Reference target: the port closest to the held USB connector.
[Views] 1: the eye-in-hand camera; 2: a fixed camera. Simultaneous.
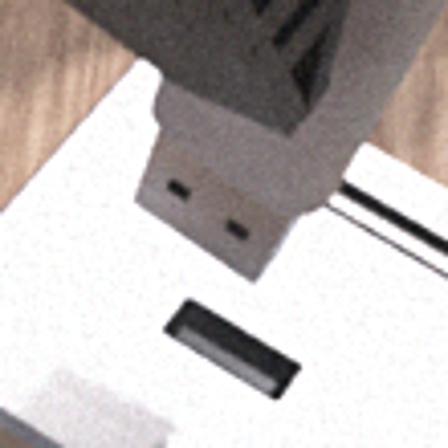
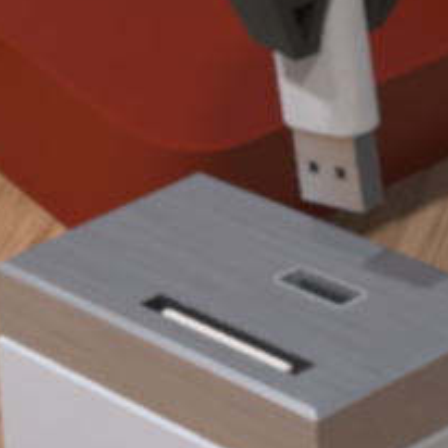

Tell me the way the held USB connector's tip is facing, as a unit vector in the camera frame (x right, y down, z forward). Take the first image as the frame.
[-0.20, 0.41, 0.89]
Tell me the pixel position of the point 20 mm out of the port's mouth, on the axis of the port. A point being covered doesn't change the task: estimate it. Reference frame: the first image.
(266, 219)
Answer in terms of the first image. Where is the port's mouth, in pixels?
(232, 348)
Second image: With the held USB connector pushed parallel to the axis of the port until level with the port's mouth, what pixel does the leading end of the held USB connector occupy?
(345, 295)
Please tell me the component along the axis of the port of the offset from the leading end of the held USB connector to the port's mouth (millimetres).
15.5 mm
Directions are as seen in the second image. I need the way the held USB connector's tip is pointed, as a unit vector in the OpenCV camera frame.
[0.20, 0.94, 0.28]
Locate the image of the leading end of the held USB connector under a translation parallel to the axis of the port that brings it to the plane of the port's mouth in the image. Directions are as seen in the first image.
(185, 327)
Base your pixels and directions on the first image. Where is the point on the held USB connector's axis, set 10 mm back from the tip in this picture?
(237, 159)
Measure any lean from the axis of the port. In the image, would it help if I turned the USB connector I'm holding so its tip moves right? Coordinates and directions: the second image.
No
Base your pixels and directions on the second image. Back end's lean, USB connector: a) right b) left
b
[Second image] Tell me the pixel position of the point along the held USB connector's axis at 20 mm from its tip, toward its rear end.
(324, 73)
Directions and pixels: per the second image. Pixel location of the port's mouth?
(320, 286)
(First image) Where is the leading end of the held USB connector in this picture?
(206, 227)
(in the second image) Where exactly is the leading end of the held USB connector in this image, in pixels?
(342, 201)
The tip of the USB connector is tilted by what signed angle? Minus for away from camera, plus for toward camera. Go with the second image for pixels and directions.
+5°
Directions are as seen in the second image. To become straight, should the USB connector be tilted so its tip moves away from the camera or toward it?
It should be tilted so its tip moves away from the camera.
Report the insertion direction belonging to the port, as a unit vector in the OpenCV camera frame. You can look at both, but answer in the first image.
[-0.08, 0.47, 0.88]
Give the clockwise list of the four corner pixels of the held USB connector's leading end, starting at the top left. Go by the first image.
(159, 166), (283, 252), (254, 290), (127, 203)
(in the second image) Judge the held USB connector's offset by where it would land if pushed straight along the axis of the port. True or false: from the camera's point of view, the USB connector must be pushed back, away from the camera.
True
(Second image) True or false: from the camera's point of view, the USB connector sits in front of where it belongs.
True
